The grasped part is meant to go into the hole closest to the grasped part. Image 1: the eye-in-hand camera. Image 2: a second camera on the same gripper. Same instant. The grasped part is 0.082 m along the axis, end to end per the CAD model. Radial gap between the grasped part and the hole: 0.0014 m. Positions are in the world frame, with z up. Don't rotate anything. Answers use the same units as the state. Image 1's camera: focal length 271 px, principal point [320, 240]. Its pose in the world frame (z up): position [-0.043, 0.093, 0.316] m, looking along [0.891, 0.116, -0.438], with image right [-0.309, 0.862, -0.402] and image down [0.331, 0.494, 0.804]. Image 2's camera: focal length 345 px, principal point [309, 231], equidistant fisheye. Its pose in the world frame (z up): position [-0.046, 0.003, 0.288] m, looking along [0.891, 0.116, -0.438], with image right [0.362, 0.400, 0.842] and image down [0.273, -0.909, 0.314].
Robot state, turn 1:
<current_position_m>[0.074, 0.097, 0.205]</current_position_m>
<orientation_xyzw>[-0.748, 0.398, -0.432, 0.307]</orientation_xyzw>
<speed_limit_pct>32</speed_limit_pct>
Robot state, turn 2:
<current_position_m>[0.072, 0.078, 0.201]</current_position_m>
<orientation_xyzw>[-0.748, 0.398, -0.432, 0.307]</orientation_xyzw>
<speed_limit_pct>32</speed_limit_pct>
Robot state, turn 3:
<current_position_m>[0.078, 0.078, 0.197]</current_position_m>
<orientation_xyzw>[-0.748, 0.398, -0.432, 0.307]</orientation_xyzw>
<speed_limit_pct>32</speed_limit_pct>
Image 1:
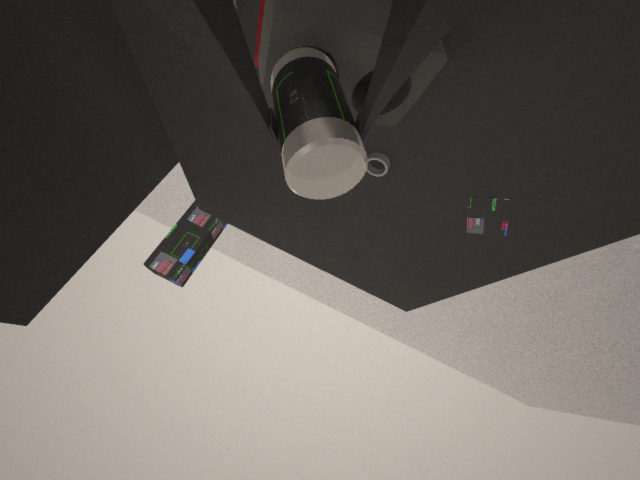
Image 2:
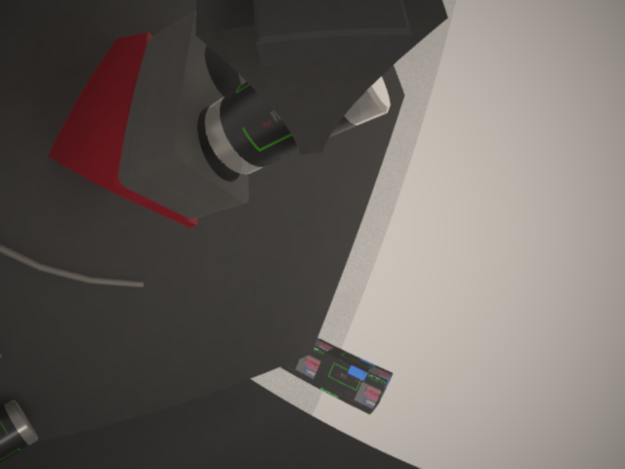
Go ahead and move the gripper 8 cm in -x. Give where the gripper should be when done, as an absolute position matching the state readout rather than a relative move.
[-0.002, 0.078, 0.197]

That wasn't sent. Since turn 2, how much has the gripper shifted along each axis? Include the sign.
[0.006, 0.000, -0.004]

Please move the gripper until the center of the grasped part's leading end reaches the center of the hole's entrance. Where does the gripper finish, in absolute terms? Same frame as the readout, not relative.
[0.084, 0.076, 0.185]

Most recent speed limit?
32%
